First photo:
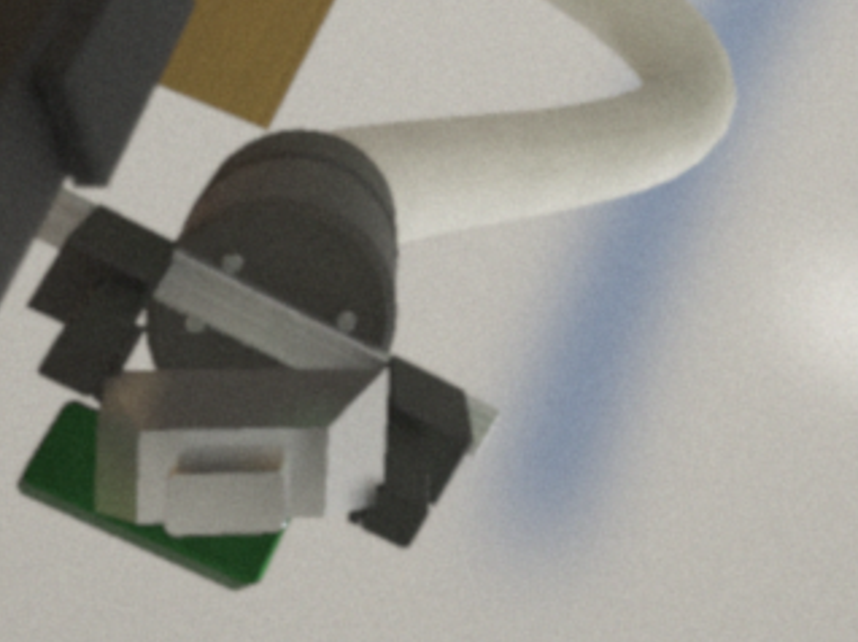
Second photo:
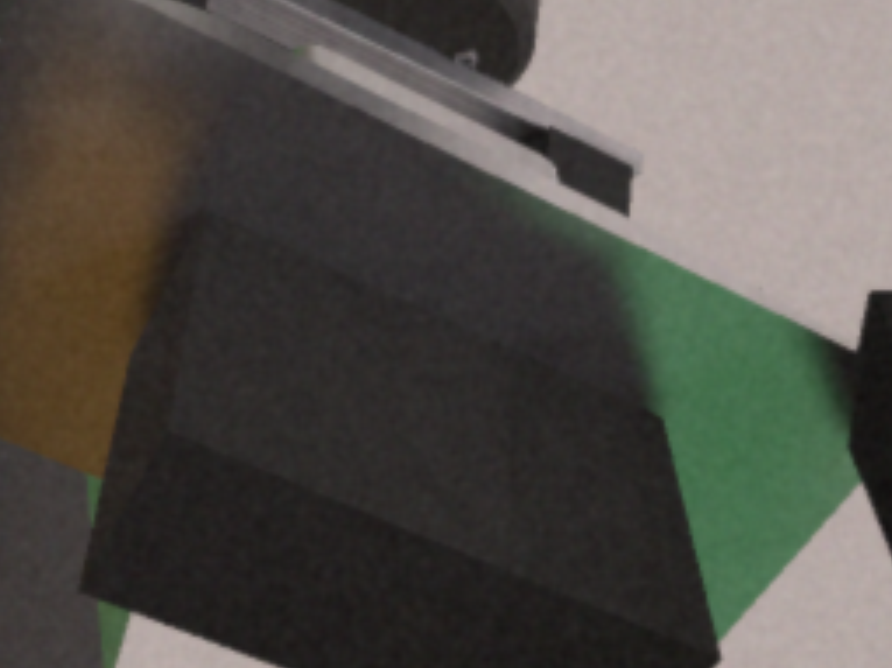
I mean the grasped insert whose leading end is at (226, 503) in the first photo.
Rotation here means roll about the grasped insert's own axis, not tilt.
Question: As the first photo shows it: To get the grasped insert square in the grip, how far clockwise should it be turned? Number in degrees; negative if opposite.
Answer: 27.9

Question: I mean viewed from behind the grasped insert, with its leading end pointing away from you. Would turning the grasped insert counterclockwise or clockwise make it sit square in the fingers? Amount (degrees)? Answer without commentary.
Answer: Counterclockwise, 27.9°

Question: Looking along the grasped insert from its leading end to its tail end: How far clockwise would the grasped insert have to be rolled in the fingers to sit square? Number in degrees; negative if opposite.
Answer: 27.9
